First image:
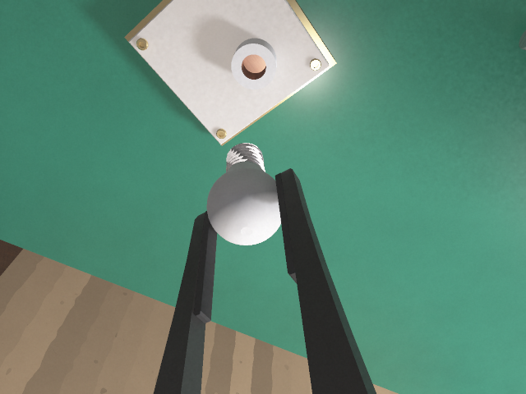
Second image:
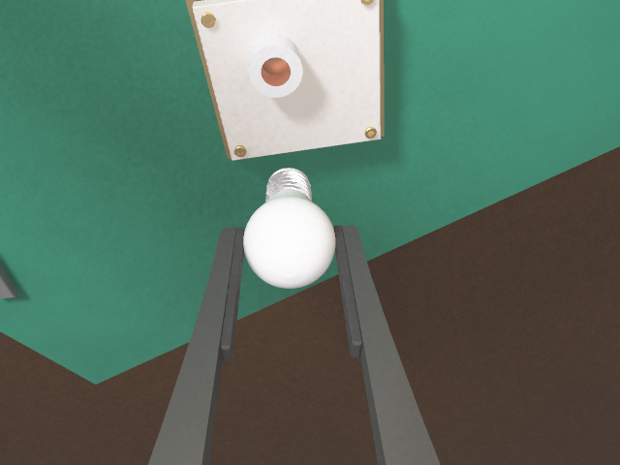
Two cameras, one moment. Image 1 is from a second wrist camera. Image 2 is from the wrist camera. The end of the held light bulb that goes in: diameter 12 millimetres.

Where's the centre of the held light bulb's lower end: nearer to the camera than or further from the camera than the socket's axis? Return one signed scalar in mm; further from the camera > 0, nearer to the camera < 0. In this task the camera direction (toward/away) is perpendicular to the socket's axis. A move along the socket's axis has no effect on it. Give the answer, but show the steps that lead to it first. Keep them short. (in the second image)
The second image: leading end at [288, 186], socket at [275, 72]
The first image: leading end at [245, 158], socket at [253, 67]
Let g be the gap along the axis, d the offset away from the second image's camera, and s the offset to the right in the second image
s ≈ 0.7 mm
In the second image it looks 29.2 mm out along the axis: 0.38 g + 0.93 d = 29.2
In the first image it looks 27.6 mm out along the axis: 0.26 g - 0.65 d + 0.71 s = 27.6
Solving: g = 90.4 mm, d = -5.5 mm
=> -5.5

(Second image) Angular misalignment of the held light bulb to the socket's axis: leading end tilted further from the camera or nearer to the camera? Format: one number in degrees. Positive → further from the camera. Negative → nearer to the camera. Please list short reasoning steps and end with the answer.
Leading end at [288, 186]
30 mm back along its center line: [290, 255]
If it were straight, that would be at [296, 264]
The difference has a component of 9.0 px nearer to the camera
At about 3.24 px/mm, that's 9.0 / 3.24 = 2.8 mm
Its rear end leans asin(2.8 / 30) = 5° that way, so its leading end points further from the camera
=> 5

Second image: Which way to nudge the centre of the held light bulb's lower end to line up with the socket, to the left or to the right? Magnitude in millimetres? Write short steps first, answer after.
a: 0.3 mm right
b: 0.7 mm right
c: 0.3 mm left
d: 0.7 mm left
Leading end at [288, 186], socket at [275, 72]
Gap along the axis ≈ 90.4 mm
Pushed straight in, it lands at [276, 59]
Its miss has a component of 1.6 px to the right
Scale that way ≈ 2.39 px/mm
Offset = 1.6 / 2.39 = 0.7 mm
=> d

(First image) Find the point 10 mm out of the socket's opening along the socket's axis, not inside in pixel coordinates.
[252, 72]

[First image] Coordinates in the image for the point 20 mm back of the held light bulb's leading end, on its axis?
[245, 194]

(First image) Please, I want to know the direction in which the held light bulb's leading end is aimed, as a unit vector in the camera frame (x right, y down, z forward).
[-0.05, -0.59, 0.81]

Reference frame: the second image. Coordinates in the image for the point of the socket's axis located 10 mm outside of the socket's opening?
[276, 81]

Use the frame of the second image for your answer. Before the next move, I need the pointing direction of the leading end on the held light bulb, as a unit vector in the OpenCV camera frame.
[-0.05, -0.59, 0.81]

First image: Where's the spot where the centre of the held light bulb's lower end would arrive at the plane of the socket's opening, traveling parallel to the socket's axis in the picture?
[258, 76]

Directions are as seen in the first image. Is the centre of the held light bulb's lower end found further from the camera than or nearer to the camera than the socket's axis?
Further

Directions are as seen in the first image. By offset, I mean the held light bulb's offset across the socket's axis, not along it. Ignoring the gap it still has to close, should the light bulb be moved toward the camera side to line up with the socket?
Yes
